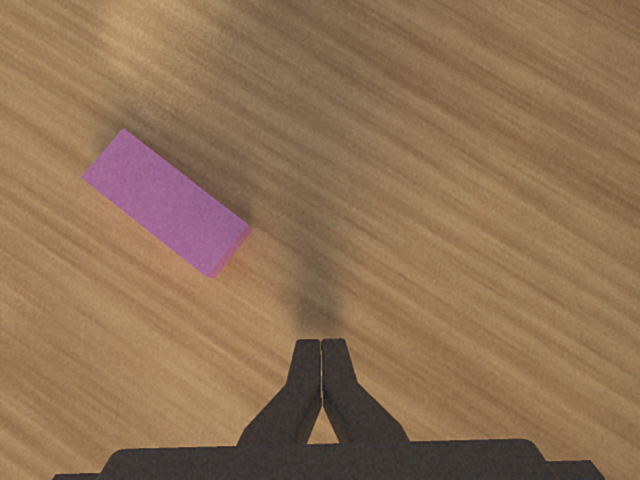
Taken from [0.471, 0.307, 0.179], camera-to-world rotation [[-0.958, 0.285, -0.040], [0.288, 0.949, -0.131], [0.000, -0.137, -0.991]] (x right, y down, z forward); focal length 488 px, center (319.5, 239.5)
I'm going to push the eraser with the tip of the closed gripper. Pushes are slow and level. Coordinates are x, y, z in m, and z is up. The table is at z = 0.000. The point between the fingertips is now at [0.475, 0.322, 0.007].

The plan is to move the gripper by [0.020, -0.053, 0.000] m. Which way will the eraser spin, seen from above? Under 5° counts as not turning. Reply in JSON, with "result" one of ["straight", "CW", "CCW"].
{"result": "CCW"}
